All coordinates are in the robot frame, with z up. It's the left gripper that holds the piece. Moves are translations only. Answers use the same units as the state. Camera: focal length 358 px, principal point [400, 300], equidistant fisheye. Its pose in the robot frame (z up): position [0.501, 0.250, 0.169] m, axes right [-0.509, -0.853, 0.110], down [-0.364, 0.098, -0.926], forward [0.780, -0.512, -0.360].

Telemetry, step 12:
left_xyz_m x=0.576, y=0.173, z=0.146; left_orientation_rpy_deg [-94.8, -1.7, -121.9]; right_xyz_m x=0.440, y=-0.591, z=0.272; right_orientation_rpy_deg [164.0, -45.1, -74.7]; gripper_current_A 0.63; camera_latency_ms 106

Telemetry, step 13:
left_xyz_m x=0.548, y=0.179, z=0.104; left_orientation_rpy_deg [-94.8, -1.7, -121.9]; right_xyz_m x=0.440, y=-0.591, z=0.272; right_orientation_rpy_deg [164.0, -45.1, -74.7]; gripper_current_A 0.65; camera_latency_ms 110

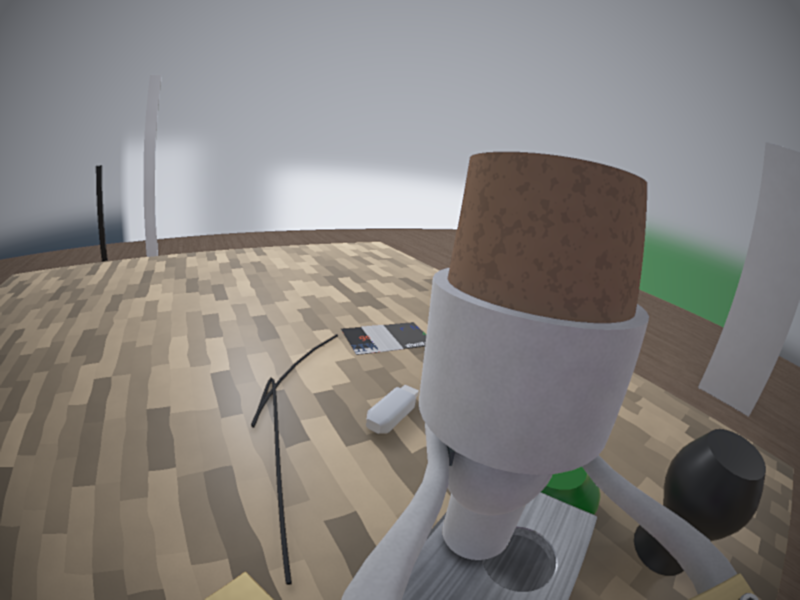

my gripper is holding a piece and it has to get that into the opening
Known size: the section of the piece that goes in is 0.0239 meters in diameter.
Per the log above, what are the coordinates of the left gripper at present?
x=0.548, y=0.179, z=0.104

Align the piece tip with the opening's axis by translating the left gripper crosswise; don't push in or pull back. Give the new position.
x=0.531, y=0.171, z=0.104

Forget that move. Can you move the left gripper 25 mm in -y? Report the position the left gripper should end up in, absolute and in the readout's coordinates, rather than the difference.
x=0.548, y=0.154, z=0.104

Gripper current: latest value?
0.65 A
